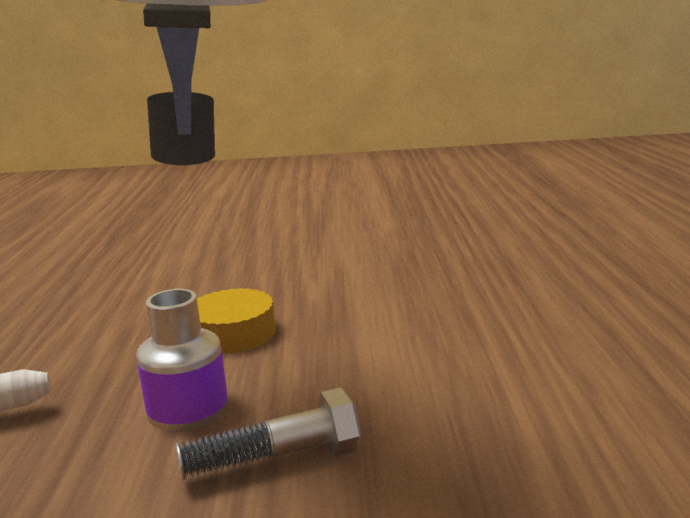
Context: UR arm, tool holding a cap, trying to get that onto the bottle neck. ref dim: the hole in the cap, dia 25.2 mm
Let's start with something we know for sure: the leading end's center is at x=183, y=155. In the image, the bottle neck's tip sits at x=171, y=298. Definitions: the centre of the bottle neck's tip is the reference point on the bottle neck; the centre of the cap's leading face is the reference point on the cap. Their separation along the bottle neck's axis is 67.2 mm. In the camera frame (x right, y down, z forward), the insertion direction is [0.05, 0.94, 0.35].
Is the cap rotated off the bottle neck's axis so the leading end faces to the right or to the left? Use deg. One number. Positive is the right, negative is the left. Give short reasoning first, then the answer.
Leading end at x=183, y=155
10 mm back along its center line: x=182, y=133
If it were straight, that would be at x=180, y=133
The difference has a component of 1.9 px to the right
At about 2.33 px/mm, that's 1.9 / 2.33 = 0.8 mm
Its rear end leans asin(0.8 / 10) = 5° that way, so its leading end points to the left
Answer: -5

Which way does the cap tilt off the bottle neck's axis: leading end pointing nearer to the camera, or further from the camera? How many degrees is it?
Further, 7°
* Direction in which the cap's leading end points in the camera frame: [-0.06, 0.90, 0.43]
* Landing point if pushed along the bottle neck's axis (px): x=202, y=294
